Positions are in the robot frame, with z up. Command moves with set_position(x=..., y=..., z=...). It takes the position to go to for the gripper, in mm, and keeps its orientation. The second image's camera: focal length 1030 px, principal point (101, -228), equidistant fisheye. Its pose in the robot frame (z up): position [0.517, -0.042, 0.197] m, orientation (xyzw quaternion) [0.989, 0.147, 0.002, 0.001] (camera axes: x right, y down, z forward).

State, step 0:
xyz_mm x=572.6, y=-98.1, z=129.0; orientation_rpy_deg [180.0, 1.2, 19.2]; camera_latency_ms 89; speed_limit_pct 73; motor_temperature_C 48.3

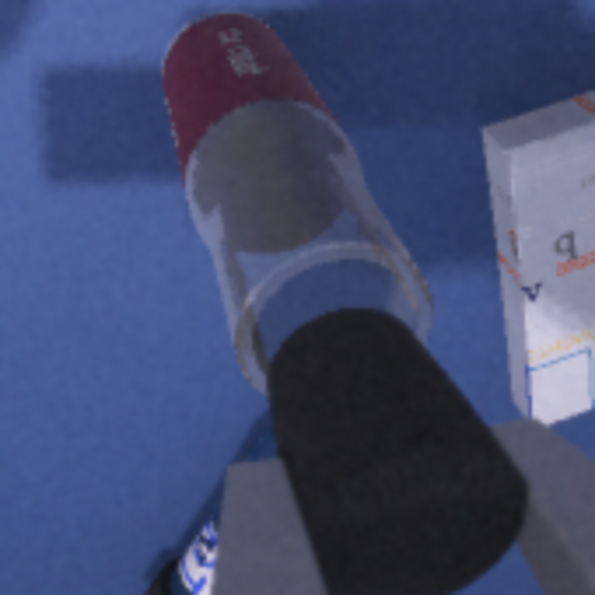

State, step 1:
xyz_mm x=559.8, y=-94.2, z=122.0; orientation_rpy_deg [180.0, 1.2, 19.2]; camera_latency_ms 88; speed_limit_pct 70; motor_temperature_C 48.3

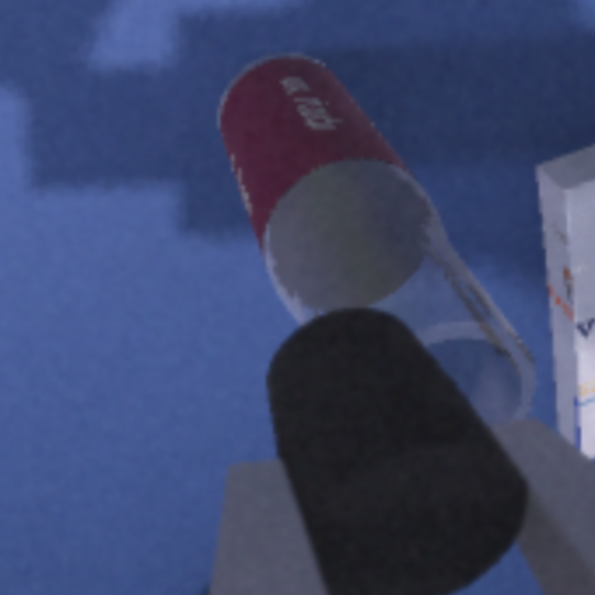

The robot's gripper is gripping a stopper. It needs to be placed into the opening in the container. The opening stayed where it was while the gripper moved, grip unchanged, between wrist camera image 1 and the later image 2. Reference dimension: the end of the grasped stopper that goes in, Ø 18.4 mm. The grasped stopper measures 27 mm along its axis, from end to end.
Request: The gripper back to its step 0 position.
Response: set_position(x=572.6, y=-98.1, z=129.0)
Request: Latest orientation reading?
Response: [180.0, 1.2, 19.2]
